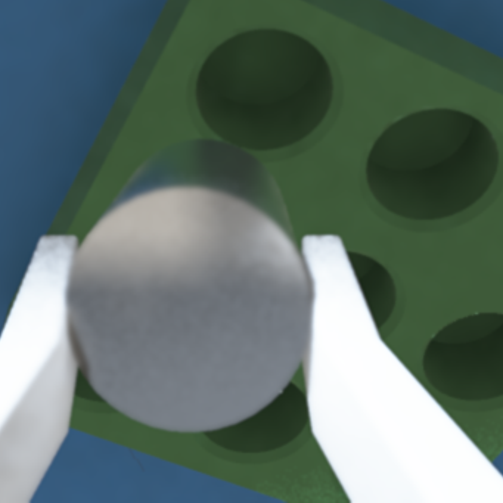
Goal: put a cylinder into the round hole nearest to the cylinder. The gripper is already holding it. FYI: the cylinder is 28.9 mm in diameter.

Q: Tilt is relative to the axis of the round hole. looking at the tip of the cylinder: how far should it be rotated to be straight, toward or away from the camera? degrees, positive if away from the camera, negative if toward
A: -25°
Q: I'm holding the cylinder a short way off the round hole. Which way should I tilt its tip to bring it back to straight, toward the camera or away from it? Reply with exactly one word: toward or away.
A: toward
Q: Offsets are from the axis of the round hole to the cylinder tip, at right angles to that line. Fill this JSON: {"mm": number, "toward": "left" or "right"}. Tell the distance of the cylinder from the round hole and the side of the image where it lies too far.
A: {"mm": 13.8, "toward": "left"}
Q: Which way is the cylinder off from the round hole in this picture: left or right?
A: left
